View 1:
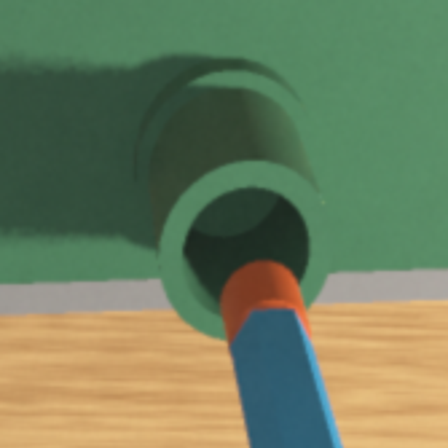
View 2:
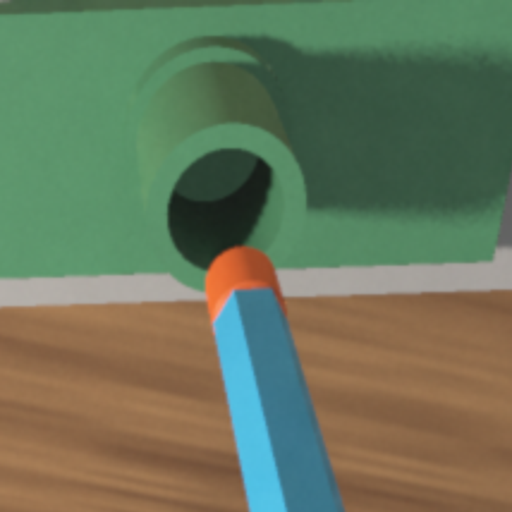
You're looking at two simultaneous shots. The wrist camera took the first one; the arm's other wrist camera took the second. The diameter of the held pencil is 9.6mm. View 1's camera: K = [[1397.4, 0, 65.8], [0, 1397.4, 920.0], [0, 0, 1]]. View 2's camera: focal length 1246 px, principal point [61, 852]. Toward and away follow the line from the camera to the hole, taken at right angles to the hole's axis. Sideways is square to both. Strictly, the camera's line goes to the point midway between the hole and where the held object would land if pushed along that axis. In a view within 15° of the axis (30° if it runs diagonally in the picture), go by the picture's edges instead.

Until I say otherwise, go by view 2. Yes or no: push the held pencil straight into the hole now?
Yes. It's lined up and straight, so slide it straight in.
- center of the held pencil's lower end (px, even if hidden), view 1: [259, 298]
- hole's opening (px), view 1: [245, 255]
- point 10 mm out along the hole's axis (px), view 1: [252, 285]
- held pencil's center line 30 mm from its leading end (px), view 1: [287, 411]
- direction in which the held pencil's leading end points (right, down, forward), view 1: [0.00, -0.71, 0.70]
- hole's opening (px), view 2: [225, 212]
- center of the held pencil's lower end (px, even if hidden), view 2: [240, 280]
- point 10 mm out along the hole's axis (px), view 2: [232, 237]
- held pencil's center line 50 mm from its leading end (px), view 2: [285, 463]
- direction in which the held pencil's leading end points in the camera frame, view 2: [0.00, -0.71, 0.70]
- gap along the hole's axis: 20 mm
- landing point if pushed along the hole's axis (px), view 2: [226, 228]
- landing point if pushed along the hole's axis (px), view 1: [244, 238]
